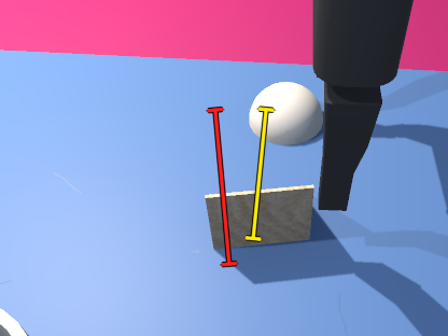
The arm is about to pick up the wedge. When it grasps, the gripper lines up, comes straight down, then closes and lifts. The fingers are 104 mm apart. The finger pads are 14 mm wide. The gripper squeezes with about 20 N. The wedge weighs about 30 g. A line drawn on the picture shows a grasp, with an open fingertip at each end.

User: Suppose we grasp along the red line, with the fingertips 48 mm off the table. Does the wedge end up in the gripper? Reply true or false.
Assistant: false
